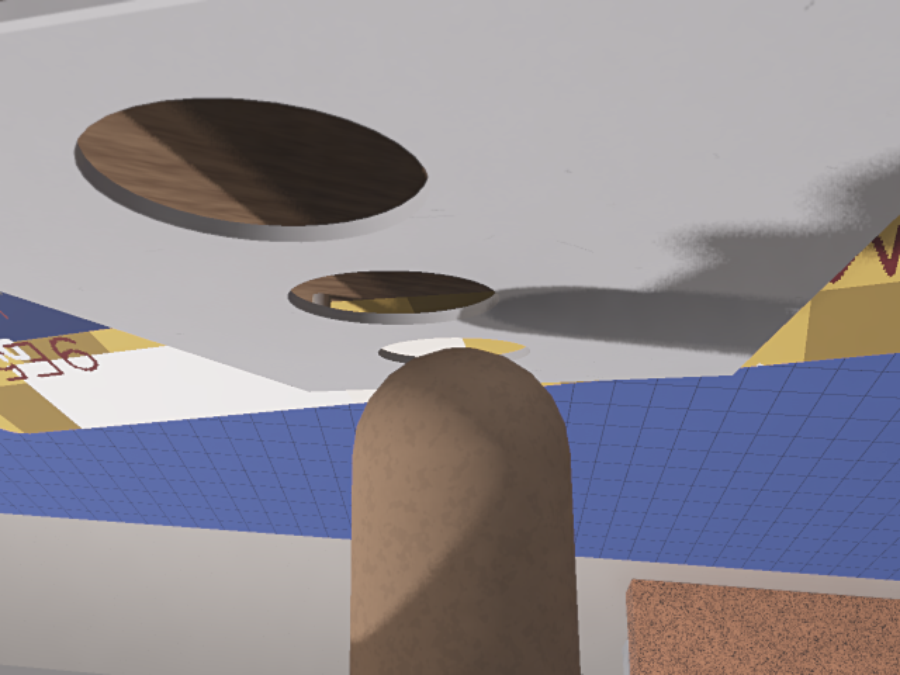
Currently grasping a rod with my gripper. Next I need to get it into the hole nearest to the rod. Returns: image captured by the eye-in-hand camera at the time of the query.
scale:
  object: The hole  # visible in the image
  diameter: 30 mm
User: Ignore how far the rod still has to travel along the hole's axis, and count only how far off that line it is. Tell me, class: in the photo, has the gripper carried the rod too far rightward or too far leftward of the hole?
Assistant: It has carried it too far rightward.

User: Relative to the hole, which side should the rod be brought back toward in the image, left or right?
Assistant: Left

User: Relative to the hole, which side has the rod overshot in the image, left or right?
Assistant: Right
